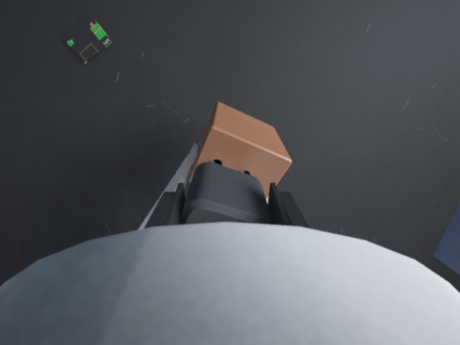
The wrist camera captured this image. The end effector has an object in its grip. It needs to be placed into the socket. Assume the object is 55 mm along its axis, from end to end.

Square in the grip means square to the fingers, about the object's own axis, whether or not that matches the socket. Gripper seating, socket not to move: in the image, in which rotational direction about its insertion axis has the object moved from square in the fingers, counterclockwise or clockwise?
Clockwise
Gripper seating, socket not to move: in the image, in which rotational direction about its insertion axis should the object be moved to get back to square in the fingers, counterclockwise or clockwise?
Counterclockwise
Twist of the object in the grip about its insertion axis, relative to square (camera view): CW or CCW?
CW
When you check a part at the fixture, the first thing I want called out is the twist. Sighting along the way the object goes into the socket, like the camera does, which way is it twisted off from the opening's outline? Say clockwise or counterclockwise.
counterclockwise
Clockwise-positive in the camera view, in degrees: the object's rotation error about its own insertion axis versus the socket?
-3°
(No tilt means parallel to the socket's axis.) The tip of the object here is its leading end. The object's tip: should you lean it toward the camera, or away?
toward
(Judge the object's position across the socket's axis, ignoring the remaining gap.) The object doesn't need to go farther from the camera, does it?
Yes, it does.
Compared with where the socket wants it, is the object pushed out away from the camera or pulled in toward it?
Pulled in
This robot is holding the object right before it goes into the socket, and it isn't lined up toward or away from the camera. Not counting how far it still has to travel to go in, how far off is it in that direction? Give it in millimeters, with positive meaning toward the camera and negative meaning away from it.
+1.3 mm
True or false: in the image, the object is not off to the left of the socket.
False
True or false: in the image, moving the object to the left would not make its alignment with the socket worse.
False
